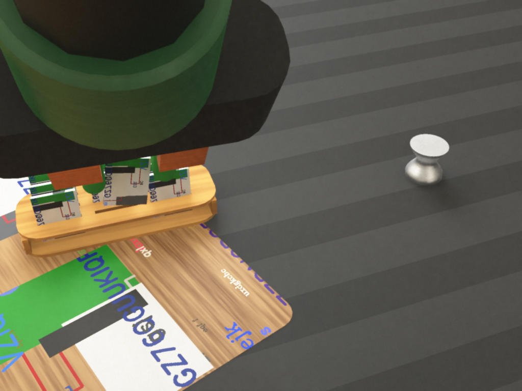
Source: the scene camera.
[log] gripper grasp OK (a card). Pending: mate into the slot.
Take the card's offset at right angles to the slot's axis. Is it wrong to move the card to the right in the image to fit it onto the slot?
Yes
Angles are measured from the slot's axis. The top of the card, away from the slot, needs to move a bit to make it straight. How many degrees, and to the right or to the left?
10.8° to the left
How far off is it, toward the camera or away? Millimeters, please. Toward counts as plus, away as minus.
+7.1 mm
